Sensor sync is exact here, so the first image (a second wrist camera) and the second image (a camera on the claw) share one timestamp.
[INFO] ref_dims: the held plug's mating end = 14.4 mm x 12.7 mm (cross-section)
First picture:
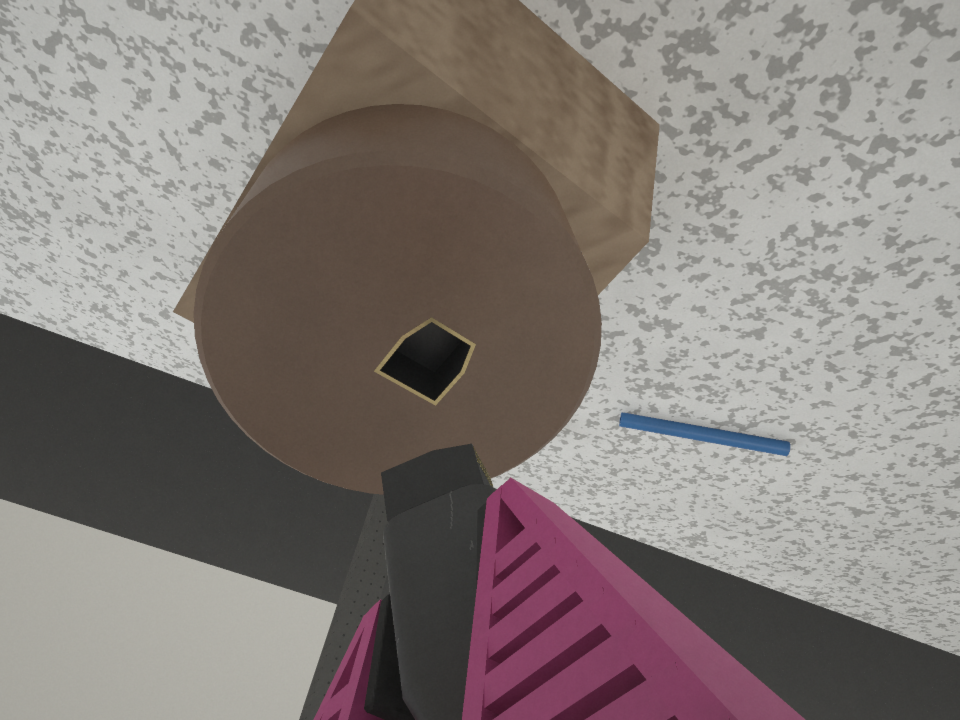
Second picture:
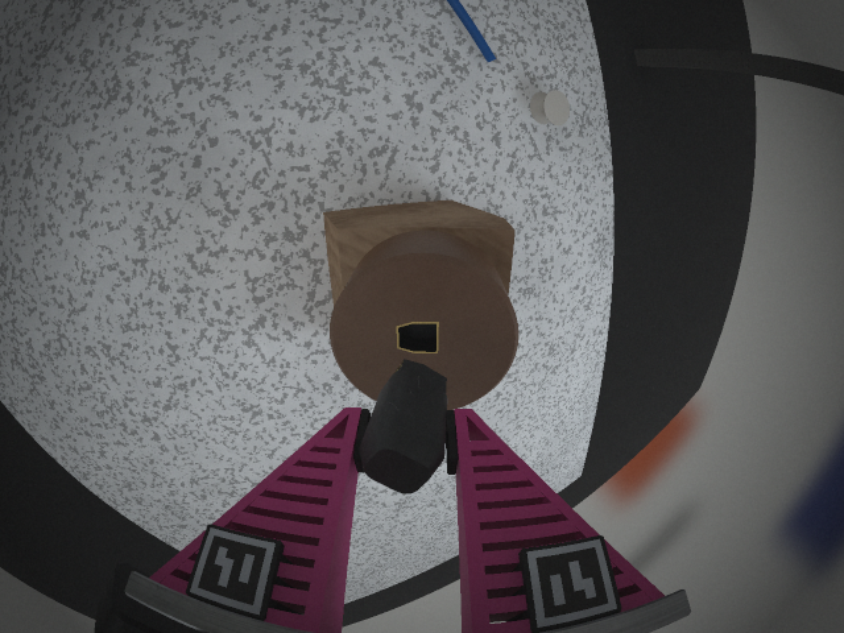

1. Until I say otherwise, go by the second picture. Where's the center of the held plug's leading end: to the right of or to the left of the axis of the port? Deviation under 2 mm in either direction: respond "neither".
neither

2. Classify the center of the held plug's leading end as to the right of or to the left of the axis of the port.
Right

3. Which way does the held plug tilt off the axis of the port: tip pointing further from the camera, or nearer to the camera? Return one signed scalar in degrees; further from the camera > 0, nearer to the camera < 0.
9

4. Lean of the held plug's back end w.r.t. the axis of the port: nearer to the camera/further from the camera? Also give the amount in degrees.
Nearer, 9 degrees

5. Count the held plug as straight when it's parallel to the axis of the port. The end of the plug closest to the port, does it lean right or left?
It leans right.

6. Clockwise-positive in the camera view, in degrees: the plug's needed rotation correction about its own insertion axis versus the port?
-32°

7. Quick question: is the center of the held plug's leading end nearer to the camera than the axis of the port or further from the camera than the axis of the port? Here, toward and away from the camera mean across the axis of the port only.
Nearer

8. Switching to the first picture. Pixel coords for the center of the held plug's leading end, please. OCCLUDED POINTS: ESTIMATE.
(439, 477)

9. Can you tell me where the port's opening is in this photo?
(429, 360)

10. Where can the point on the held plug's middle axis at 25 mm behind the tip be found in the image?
(471, 617)

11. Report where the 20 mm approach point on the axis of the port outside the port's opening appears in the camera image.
(428, 426)

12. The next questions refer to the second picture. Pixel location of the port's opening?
(417, 337)

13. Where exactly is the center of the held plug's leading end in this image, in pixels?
(416, 380)

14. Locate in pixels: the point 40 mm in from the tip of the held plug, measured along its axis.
(397, 472)

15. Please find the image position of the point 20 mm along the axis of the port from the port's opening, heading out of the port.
(415, 369)

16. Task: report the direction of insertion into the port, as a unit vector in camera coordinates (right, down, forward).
[0.03, -0.48, 0.87]

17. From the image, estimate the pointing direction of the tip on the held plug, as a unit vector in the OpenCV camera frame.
[0.09, -0.34, 0.94]

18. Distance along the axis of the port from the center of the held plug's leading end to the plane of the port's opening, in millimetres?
30 mm

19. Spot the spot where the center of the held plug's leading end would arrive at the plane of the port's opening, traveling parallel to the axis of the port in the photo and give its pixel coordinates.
(420, 331)

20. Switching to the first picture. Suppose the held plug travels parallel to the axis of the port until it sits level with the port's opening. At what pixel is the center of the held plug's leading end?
(438, 371)

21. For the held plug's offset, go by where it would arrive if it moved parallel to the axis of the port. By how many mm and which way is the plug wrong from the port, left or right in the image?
2 mm right

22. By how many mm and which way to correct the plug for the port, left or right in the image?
2 mm left

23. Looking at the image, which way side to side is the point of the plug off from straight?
Left

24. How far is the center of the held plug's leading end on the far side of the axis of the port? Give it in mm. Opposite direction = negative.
3

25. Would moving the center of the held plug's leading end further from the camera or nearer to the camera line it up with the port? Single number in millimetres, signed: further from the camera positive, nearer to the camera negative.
-3
